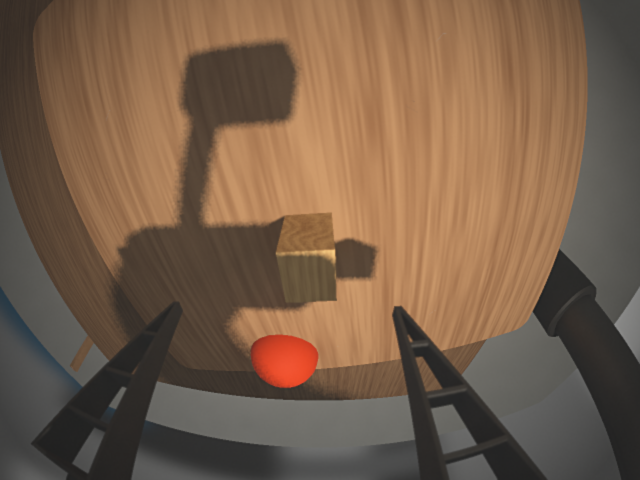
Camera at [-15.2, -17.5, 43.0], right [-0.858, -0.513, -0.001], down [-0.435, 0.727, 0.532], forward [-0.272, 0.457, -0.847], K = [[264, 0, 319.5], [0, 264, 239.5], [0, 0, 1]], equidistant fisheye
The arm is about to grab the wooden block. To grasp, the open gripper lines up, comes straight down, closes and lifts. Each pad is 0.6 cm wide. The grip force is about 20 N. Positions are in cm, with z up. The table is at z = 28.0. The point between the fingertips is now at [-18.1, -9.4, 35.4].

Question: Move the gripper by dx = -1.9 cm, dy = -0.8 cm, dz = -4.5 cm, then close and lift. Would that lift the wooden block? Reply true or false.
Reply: true

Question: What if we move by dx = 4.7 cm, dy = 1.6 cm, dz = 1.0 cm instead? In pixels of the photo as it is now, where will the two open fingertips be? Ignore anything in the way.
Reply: [93, 295] and [275, 312]

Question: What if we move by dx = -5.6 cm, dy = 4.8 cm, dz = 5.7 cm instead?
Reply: [240, 468] and [421, 464]

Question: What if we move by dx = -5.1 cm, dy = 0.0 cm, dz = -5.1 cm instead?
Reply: [286, 280] and [431, 278]

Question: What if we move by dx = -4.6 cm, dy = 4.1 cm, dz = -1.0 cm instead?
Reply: [245, 361] and [400, 360]

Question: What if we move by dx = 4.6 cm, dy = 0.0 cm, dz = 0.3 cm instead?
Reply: [100, 266] and [299, 274]

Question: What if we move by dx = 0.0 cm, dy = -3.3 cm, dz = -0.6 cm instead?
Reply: [200, 249] and [441, 248]
